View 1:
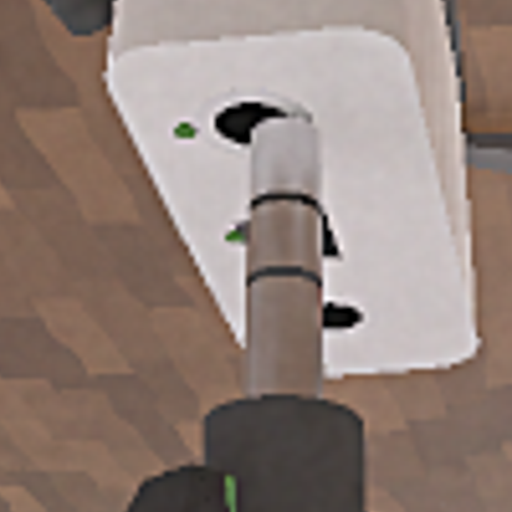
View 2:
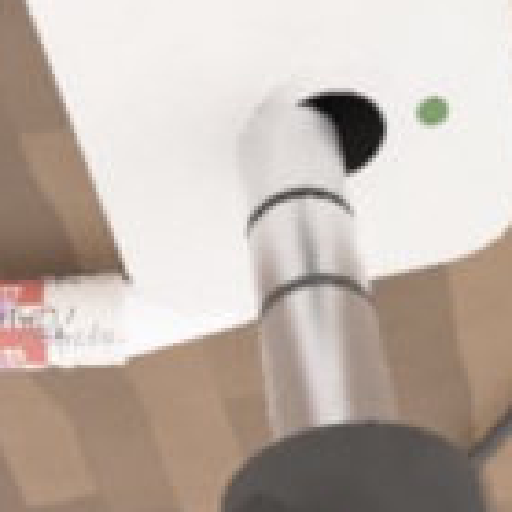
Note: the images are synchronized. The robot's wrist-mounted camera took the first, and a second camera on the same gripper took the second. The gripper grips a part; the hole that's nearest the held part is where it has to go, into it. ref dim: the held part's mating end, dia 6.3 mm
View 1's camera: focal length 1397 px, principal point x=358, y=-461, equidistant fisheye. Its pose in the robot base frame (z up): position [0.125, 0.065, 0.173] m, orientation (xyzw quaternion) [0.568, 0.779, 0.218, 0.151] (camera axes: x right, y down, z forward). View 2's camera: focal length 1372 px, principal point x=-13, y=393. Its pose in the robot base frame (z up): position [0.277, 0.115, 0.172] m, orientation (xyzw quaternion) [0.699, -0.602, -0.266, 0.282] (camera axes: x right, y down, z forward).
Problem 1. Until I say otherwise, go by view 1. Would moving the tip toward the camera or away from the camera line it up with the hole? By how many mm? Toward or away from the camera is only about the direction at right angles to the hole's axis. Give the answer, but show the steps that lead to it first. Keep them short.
View 1: tip at x=285, y=129, hole at x=253, y=124
View 2: tip at x=284, y=138, hole at x=330, y=136
Let g be the gap along the axis, d the offset away from view 1's camera, and s the offset to the right in view 1
s ≈ 2.9 mm
In view 1 it looks 0.3 mm out along the axis: 0.82 g + 0.58 d - 0.01 s = 0.3
In view 2 it looks -0.7 mm out along the axis: 0.6 g - 0.78 d - 0.2 s = -0.7
Solving: g = 0.2 mm, d = 0.3 mm
Final answer: 0.3 mm toward

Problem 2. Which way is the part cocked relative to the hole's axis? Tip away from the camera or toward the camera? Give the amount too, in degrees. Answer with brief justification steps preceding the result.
If it were straight, the part would be seen about 55° from end-on
It's seen about 54° from end-on
Its rear end leans 55 - 54 = 1° toward the camera, so its tip points away from the camera
Final answer: 1 deg away

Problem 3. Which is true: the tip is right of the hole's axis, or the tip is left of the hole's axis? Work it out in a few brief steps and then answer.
Tip at x=285, y=129, hole at x=253, y=124
Gap along the axis ≈ 0.2 mm
Pushed straight in, it lands at x=285, y=127
Its miss has a component of 32.5 px right
Scale that way ≈ 11.07 px/mm
Offset = 32.5 / 11.07 = 2.9 mm
Final answer: Right
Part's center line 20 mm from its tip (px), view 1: x=284, y=319
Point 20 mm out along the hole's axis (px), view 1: x=244, y=316
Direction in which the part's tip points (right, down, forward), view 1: [-0.03, -0.50, 0.87]
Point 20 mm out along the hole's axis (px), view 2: x=383, y=353
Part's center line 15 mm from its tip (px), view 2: x=312, y=298
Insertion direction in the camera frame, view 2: [0.03, -0.71, 0.70]
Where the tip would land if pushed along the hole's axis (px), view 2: x=283, y=136
